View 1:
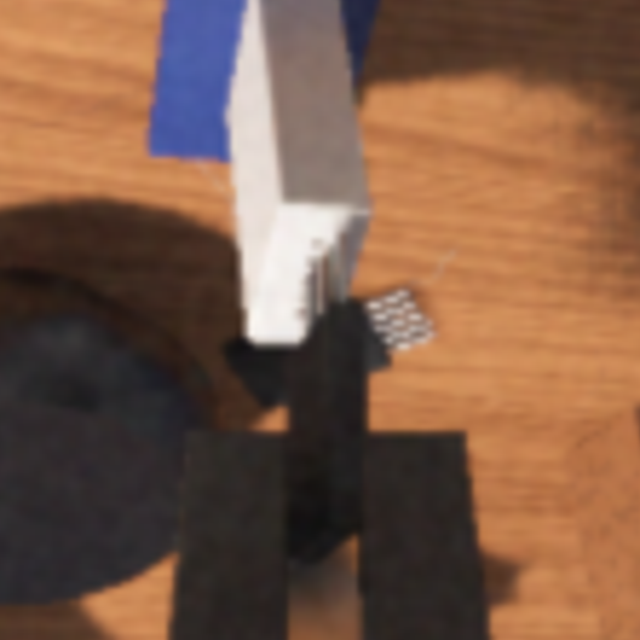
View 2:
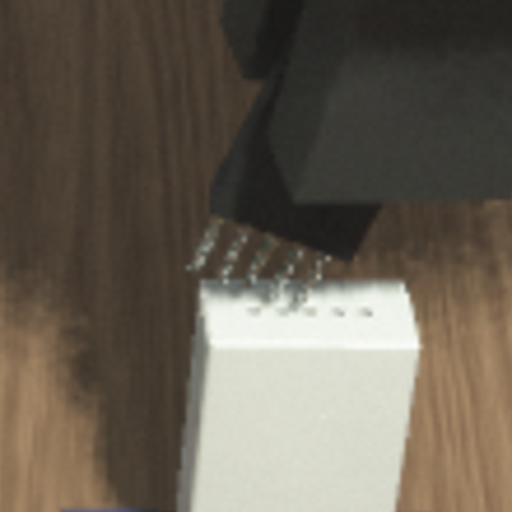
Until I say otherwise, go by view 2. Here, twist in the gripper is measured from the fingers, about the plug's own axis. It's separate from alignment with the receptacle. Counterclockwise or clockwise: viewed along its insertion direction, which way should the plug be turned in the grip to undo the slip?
It should be turned counterclockwise in the grip.
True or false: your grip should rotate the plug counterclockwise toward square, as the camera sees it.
True
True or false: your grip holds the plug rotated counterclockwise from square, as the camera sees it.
False
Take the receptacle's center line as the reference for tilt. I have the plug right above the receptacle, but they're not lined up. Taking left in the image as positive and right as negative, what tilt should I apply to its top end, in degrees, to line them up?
18.0°
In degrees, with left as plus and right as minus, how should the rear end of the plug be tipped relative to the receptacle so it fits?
+18.0°
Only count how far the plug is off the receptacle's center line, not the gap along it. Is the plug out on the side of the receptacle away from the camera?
No
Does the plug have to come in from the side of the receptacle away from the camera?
No
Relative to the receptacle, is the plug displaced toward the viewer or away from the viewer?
Toward the viewer
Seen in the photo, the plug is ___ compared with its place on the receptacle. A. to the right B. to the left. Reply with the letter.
B
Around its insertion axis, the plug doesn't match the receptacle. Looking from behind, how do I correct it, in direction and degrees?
Counter-clockwise by 6.2°
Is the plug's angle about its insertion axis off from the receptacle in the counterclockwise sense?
No.
